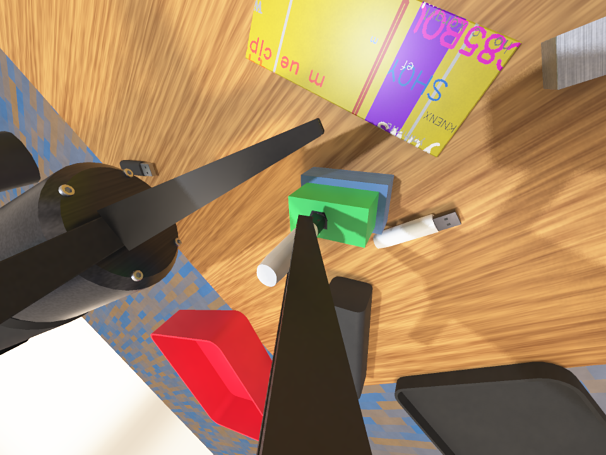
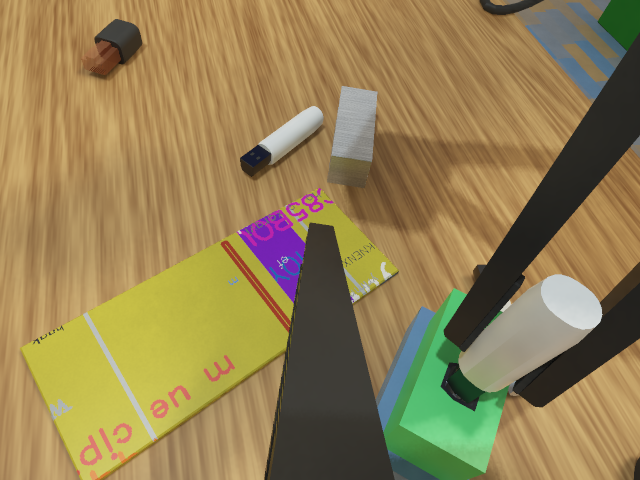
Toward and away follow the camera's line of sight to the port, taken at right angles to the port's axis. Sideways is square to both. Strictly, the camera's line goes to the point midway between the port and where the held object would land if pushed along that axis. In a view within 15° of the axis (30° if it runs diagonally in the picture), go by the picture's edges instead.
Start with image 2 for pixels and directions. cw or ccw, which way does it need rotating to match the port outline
ccw
